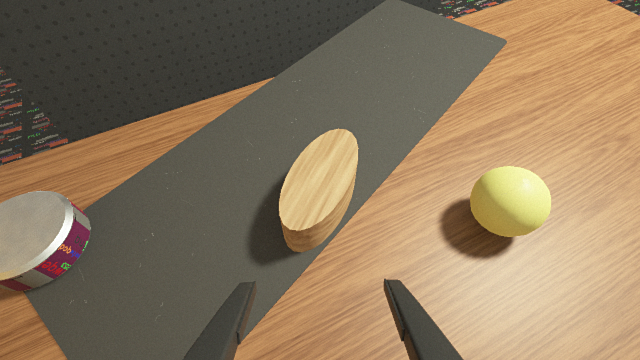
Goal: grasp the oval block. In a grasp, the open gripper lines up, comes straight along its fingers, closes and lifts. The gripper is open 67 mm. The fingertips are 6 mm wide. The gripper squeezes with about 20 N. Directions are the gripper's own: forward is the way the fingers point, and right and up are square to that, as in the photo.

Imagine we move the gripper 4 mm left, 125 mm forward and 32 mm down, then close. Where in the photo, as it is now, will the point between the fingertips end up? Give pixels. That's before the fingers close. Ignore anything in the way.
[314, 239]

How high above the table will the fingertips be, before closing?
7 mm

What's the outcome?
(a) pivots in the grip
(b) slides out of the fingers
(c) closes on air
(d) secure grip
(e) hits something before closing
b

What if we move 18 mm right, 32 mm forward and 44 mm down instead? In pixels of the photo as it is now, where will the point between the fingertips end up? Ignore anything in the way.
[348, 316]

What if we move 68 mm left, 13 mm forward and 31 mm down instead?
[205, 320]

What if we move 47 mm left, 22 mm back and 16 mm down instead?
[222, 342]

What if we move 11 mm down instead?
[320, 303]

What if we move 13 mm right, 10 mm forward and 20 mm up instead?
[343, 241]

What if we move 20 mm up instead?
[319, 250]

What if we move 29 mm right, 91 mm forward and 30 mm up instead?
[356, 183]

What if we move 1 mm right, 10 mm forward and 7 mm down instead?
[321, 285]
